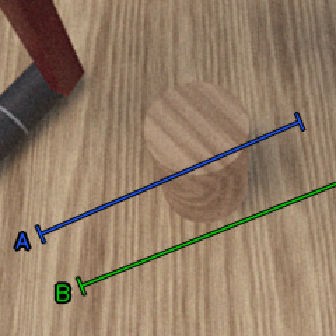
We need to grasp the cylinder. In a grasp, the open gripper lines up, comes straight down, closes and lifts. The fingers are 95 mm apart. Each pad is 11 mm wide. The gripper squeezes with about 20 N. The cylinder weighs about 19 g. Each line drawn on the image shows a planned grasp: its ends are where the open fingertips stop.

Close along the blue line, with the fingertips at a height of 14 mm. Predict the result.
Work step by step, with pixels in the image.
Open fingertips: (40, 234) and (299, 121)
Way in: clear.
The fingers overlap it by 28 mm from their tips.
Width at the pads: 30 mm
Once gripped, the pads press on it head-on.
Weight: about 19 g
Center of mass: (201, 157), 1 mm horizontally from the middle of where it's gripped
The pads can hold that.
Answer: It's held firmly, and lifts cleanly.
